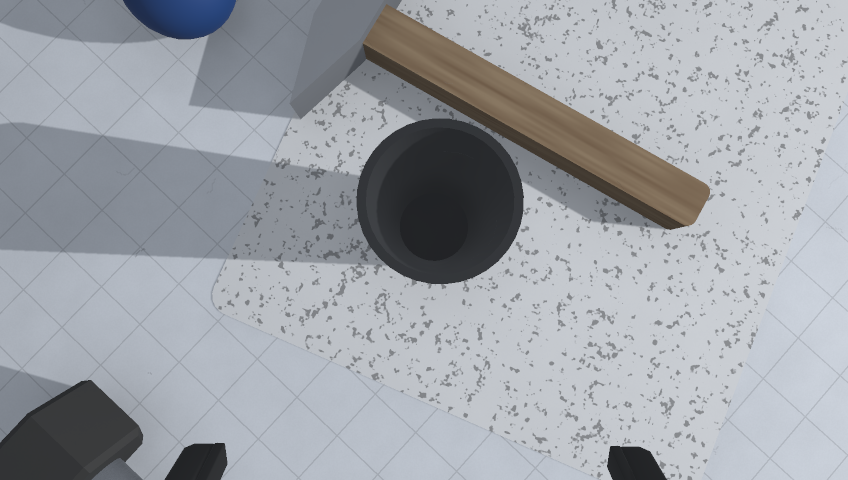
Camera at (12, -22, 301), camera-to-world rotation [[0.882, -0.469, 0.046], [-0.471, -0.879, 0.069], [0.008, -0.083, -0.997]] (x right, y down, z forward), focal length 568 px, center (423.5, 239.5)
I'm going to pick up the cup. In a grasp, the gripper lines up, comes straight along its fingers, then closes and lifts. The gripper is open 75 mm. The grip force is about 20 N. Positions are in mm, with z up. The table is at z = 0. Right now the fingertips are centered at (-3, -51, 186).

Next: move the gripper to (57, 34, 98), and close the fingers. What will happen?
The fingers miss it, and close on air.

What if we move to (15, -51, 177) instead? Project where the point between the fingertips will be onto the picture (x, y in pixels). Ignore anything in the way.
(491, 400)

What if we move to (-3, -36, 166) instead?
(388, 370)
